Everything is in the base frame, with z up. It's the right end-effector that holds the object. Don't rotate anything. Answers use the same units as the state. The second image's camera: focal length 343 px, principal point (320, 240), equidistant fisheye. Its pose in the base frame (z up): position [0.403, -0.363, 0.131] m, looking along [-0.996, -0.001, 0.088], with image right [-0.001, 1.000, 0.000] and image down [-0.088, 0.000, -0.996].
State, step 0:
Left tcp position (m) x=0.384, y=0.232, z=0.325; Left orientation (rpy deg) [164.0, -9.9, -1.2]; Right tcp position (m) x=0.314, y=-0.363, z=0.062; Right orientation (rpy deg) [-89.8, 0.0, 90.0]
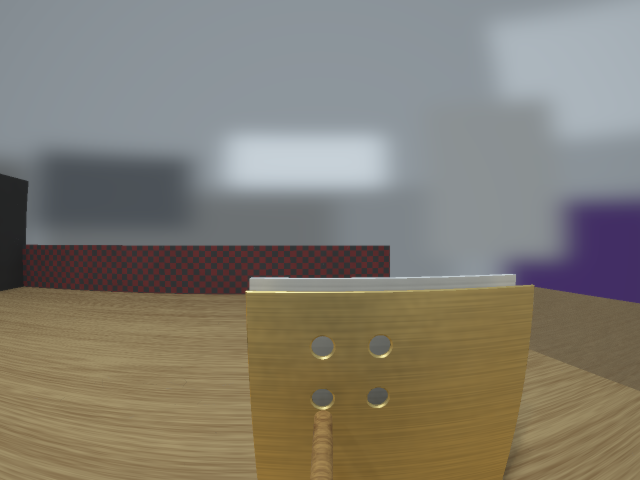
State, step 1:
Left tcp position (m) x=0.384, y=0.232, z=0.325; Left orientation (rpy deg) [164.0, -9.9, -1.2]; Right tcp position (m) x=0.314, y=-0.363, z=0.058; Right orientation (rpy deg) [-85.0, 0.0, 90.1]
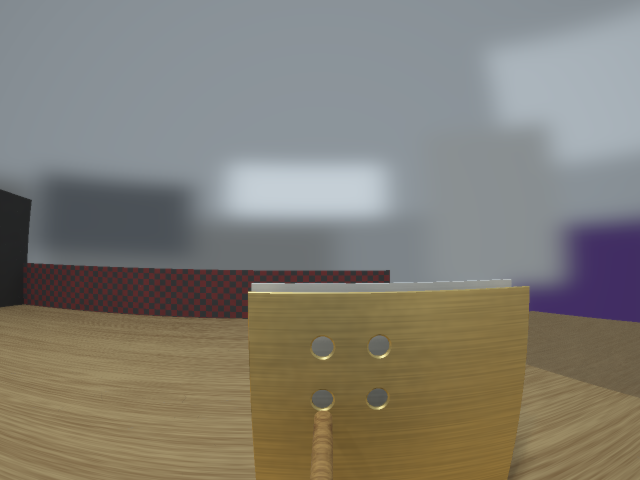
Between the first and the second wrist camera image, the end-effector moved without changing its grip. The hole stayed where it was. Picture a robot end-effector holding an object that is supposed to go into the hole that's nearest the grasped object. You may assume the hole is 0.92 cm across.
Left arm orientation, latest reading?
[164.0, -9.9, -1.2]
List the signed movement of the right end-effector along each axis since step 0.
x=0.000, y=0.000, z=-0.004
